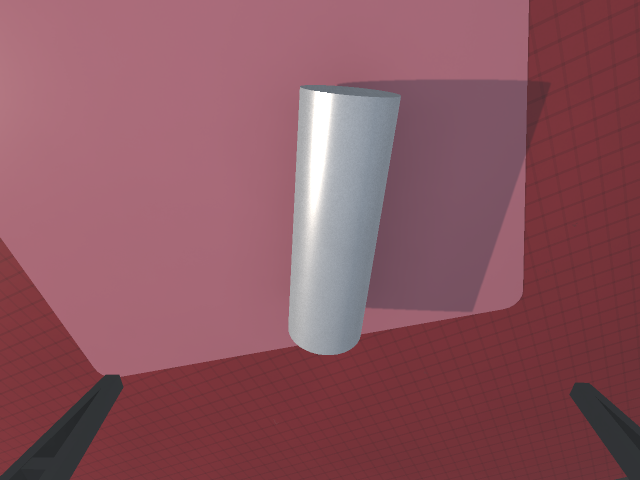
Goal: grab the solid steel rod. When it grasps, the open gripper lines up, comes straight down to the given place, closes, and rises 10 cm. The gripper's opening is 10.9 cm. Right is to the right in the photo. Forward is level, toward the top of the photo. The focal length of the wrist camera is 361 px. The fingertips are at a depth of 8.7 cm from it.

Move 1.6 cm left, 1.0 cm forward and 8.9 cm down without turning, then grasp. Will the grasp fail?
No

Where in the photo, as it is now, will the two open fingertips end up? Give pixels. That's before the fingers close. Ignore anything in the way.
[179, 206] and [422, 210]

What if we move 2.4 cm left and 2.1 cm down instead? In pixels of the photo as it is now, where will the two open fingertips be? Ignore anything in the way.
[76, 323] and [447, 329]

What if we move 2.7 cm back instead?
[146, 450] and [540, 457]

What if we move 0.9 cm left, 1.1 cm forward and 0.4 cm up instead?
[57, 361] and [556, 370]

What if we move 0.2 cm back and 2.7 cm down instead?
[166, 314] and [516, 320]
